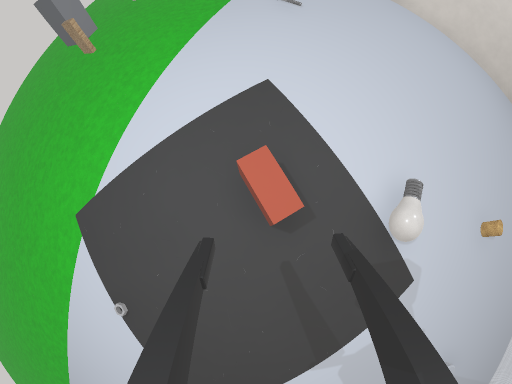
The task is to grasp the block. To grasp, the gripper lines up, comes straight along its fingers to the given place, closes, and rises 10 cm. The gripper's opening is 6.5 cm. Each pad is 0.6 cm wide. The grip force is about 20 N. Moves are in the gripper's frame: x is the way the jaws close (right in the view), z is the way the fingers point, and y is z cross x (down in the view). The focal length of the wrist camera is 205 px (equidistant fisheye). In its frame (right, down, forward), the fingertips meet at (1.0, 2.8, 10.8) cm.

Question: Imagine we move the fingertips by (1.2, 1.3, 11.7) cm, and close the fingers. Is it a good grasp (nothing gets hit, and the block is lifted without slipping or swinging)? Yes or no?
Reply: Yes

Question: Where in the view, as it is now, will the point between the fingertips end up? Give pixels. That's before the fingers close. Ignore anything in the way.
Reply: (275, 185)

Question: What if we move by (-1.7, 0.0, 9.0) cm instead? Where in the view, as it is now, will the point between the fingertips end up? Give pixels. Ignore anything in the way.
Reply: (247, 183)

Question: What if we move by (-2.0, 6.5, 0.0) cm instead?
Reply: (244, 310)

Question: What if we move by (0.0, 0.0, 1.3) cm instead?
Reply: (272, 229)

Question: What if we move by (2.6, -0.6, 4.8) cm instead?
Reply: (303, 195)
